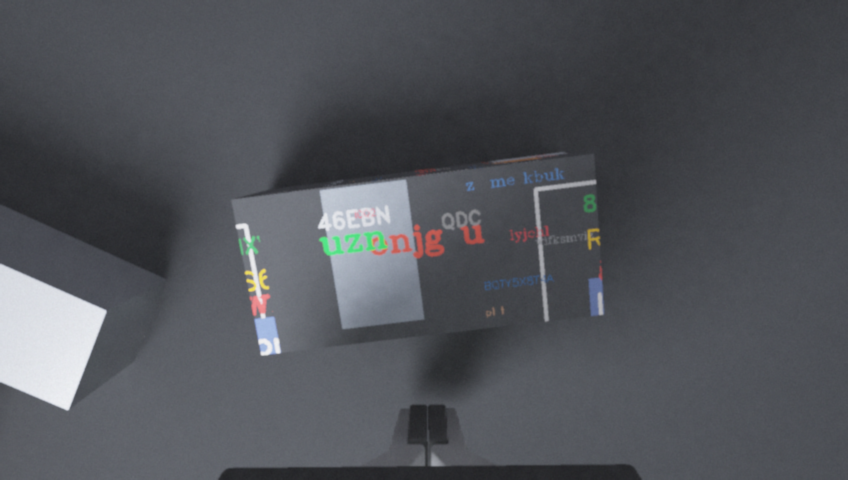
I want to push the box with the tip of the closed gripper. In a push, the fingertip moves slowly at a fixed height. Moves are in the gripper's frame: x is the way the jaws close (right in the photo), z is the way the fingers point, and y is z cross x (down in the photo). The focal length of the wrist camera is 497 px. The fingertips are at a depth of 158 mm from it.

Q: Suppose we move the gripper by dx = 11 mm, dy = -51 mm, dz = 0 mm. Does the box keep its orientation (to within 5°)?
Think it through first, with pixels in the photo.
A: The push goes from (427, 422) to (462, 264).
In the photo, it goes mostly up.
The center of mass is at (421, 246). Projected to the push's height, it's at (422, 242).
The push's line passes right of the center of mass.
Pushing up, right of the center of mass, turns it counterclockwise.
Answer: No
